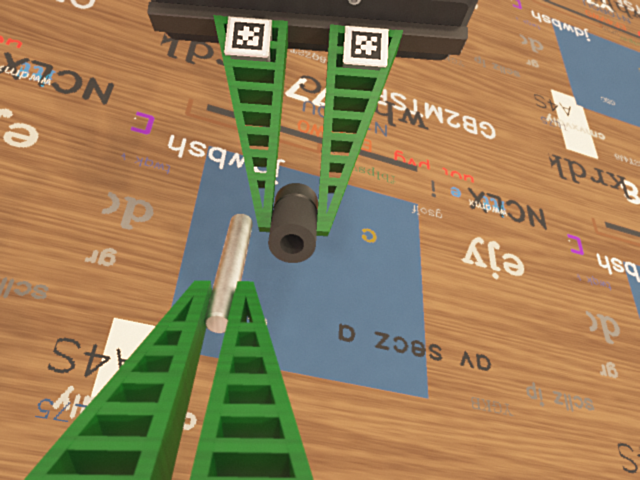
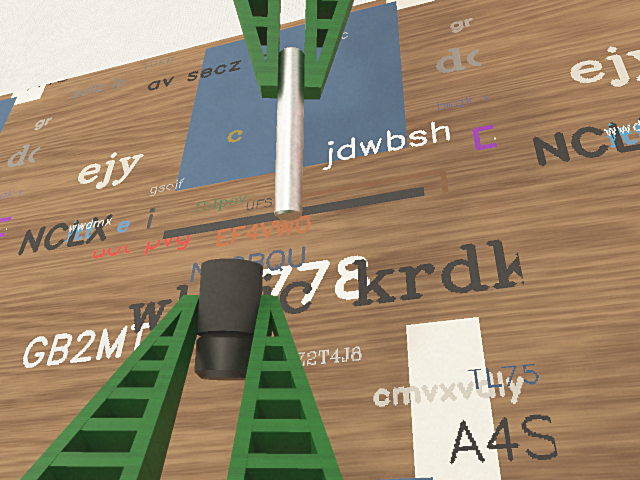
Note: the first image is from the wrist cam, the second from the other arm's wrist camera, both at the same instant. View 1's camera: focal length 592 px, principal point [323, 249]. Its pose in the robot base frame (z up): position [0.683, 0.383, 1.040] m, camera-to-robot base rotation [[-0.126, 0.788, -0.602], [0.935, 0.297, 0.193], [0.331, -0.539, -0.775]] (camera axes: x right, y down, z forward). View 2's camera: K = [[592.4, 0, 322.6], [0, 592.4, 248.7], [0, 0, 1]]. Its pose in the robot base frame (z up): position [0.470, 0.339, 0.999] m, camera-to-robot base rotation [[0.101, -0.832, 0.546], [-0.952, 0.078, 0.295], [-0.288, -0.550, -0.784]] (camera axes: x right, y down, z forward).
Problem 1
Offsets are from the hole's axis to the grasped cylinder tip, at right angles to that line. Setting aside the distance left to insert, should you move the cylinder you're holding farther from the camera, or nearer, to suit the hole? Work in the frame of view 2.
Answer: Farther

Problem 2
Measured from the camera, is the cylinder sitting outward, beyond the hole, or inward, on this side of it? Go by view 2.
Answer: Inward

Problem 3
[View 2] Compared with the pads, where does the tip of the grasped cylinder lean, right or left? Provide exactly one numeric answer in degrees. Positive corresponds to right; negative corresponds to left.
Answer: 0

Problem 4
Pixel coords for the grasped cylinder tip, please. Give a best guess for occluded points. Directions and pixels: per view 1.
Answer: [241, 222]

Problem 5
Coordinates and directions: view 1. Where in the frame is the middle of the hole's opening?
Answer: [292, 244]

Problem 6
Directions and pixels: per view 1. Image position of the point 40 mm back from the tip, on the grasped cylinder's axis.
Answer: [223, 301]

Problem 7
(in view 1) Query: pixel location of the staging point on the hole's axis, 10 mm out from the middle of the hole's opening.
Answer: [290, 260]

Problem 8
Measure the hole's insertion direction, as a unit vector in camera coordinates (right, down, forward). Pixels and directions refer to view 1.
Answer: [0.02, -0.58, 0.81]

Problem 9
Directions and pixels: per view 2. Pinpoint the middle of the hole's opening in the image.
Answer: [232, 266]

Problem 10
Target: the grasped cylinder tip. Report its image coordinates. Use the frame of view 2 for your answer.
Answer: [288, 216]

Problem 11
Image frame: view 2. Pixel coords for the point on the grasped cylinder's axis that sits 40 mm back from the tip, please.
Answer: [291, 81]

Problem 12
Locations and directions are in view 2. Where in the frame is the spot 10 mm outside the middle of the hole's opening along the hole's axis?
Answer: [234, 232]

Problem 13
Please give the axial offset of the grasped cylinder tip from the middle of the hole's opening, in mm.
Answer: 10 mm

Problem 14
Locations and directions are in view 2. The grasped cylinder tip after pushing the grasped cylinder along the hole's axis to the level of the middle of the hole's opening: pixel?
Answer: [287, 252]

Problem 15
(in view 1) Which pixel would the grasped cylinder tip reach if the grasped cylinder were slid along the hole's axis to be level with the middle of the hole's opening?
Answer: [245, 206]
